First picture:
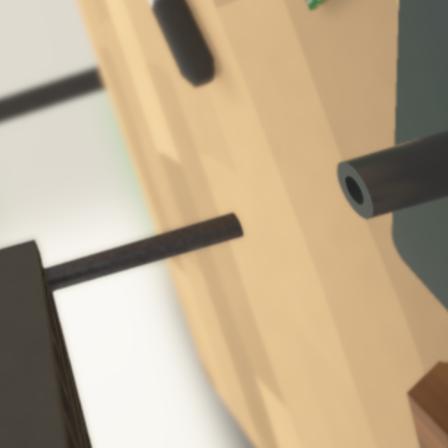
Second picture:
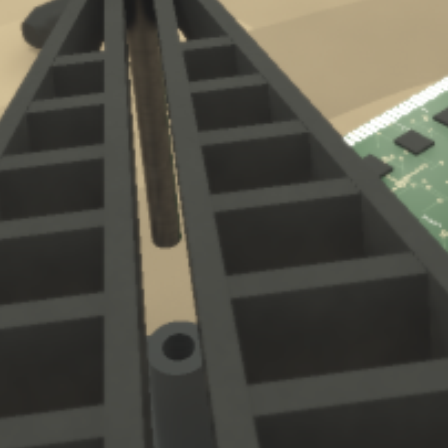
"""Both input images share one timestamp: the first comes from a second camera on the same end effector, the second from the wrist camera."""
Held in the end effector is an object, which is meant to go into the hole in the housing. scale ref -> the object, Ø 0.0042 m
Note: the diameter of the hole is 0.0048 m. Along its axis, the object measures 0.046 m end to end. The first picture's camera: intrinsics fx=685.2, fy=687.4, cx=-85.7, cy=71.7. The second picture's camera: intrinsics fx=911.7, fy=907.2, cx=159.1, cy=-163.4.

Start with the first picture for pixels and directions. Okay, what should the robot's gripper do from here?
It's lined up and straight, so push it straight in.
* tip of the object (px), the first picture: (237, 224)
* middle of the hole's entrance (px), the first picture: (354, 190)
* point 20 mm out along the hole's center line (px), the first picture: (229, 226)
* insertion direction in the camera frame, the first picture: [0.94, -0.32, -0.12]
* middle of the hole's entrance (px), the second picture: (178, 346)
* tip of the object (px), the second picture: (166, 237)
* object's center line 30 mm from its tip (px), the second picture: (143, 41)
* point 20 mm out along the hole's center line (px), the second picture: (165, 229)
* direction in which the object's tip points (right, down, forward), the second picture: [0.10, 0.96, 0.27]
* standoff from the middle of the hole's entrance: 19 mm
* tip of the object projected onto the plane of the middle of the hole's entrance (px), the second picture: (179, 347)
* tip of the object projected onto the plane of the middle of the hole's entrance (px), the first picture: (354, 190)
